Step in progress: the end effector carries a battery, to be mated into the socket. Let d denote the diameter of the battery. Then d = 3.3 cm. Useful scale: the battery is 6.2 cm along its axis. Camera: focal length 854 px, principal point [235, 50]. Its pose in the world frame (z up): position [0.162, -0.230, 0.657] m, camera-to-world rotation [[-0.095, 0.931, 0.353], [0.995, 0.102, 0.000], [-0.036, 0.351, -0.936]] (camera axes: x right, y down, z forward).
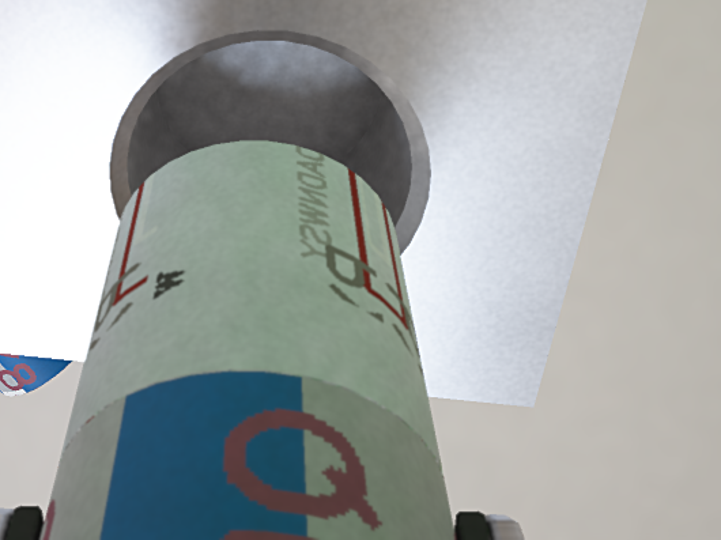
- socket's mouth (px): [268, 181]
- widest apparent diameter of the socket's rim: 289 px
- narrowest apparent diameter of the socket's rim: 254 px
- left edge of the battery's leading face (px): [116, 253]
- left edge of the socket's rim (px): [124, 179]
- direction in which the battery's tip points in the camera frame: [0.04, -0.47, 0.88]
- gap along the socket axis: 8.5 mm
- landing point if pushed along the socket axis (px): [256, 217]
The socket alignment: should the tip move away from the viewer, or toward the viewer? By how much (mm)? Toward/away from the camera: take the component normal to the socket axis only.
toward, 5.1 mm
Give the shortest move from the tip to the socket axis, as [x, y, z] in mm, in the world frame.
[-5.2, 0.9, 0.0]
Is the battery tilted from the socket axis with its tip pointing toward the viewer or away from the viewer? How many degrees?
toward, 7.2°
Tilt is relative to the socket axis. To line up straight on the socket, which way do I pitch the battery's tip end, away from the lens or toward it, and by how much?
Away from the lens, 7.2°
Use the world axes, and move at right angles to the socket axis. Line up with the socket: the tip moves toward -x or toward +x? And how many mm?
-x, 5.2 mm
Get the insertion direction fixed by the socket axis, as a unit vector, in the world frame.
[0.00, 0.00, -1.00]
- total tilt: 7.2°
